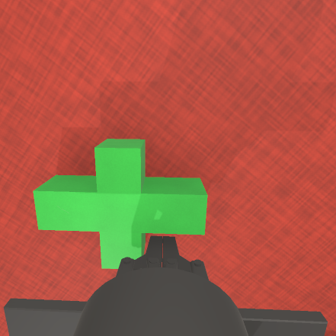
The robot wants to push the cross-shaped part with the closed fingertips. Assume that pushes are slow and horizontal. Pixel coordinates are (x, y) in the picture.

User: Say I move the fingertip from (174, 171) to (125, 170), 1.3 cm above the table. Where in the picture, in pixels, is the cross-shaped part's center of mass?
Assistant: (123, 202)

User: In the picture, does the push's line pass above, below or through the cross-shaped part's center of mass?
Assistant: Above it

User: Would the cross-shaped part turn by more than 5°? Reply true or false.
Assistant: true
